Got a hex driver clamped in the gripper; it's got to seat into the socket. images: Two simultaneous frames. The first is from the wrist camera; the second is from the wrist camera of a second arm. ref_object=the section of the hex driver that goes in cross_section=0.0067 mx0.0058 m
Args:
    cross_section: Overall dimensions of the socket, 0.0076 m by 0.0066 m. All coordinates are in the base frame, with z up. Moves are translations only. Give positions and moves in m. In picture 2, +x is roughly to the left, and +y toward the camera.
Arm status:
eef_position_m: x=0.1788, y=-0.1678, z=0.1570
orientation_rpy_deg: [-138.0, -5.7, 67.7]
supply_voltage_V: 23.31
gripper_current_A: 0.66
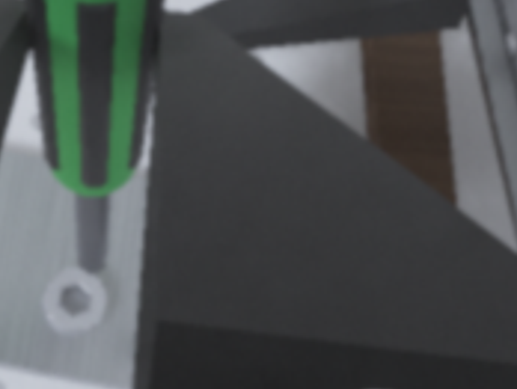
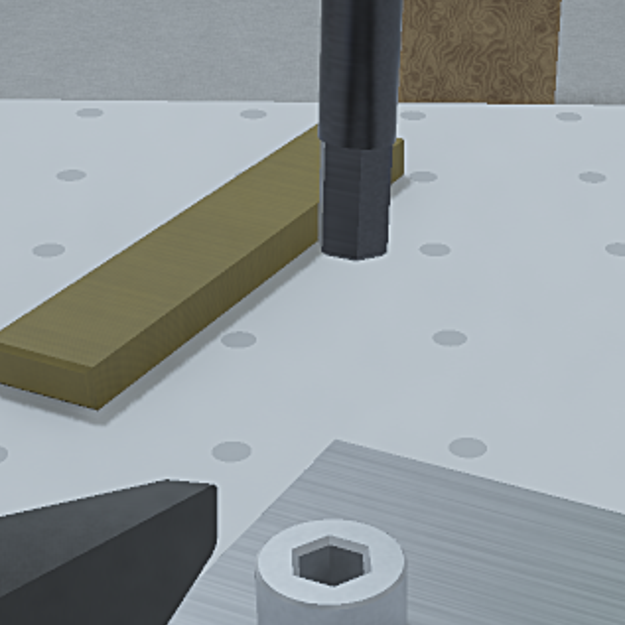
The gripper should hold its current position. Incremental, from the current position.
x=0.0000, y=0.0000, z=0.0000
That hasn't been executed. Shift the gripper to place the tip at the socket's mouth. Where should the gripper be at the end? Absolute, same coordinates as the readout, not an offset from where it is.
x=0.1813, y=-0.1691, z=0.1221
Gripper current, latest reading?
0.66 A
